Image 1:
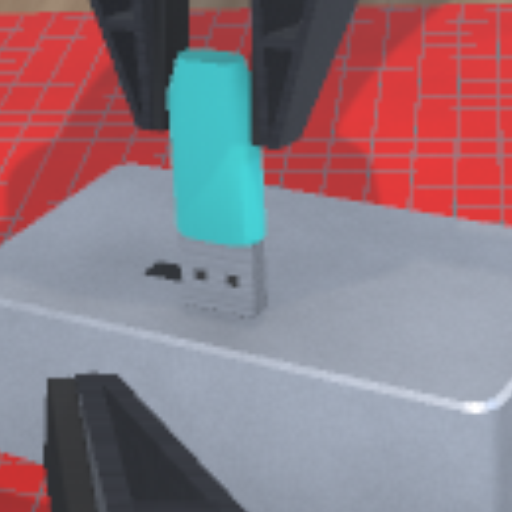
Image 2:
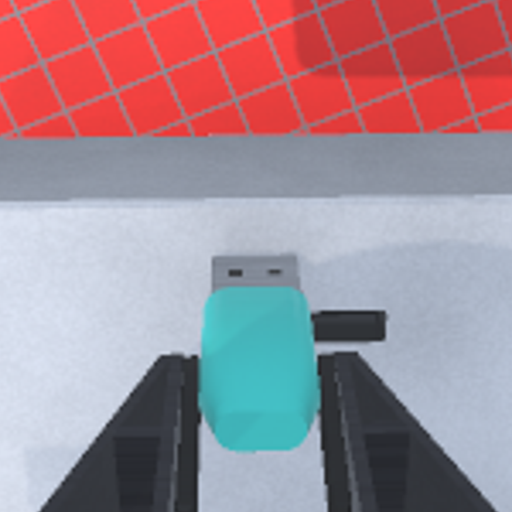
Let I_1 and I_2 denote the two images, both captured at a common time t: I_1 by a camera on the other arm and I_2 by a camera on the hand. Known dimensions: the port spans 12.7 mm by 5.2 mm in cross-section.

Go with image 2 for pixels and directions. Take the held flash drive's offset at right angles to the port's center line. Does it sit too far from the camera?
No.
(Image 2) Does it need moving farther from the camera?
Yes.
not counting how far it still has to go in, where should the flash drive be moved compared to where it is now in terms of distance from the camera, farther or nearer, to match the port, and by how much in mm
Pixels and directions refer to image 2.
farther, 11.9 mm
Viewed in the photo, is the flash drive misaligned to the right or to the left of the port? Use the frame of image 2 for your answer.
Left
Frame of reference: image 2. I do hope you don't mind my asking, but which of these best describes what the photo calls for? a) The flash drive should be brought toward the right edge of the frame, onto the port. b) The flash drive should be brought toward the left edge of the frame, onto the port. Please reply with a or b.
a
